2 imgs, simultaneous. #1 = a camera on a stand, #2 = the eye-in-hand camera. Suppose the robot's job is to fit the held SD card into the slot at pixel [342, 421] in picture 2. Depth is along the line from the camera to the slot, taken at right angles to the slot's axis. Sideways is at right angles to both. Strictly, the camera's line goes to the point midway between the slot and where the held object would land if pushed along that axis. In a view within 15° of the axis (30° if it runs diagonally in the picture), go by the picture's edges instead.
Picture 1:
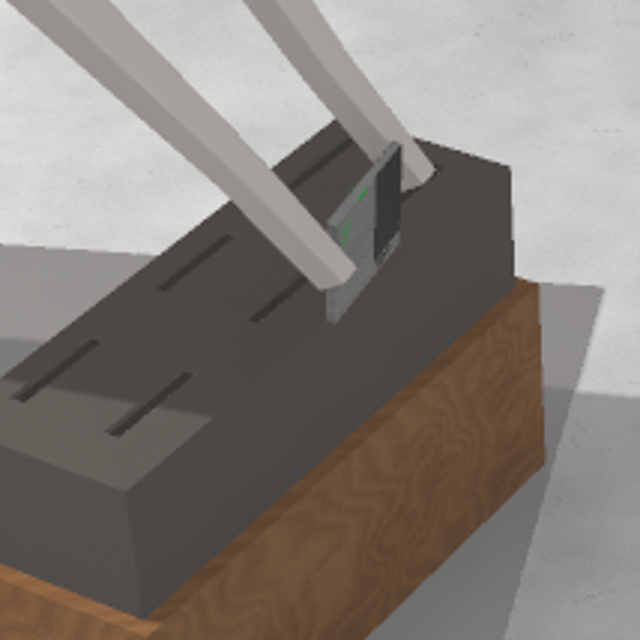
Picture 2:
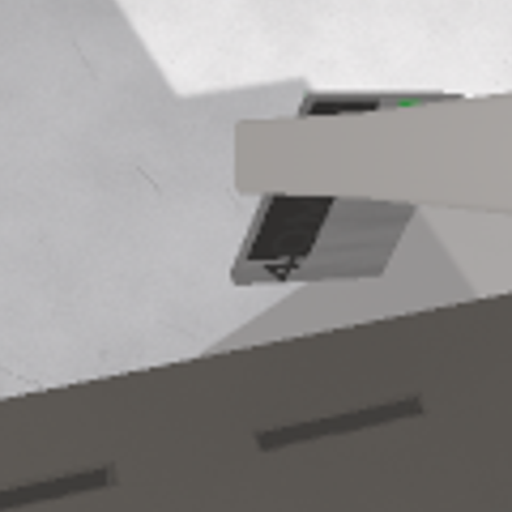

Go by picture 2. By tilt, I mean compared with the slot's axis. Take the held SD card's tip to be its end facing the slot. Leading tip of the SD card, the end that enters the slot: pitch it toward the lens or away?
Away
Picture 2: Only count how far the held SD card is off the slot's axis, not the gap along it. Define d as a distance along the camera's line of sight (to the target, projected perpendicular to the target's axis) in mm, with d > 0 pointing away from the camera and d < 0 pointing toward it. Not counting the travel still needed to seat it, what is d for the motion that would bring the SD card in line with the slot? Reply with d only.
-13.8
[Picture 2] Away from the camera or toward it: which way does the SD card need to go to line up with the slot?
toward
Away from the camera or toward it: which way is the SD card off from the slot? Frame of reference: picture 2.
away
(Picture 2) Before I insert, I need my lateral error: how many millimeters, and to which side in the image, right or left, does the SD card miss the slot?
13.3 mm, left
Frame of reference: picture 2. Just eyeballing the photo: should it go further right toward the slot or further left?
It should go further right.
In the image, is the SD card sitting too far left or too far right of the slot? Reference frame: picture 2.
Left
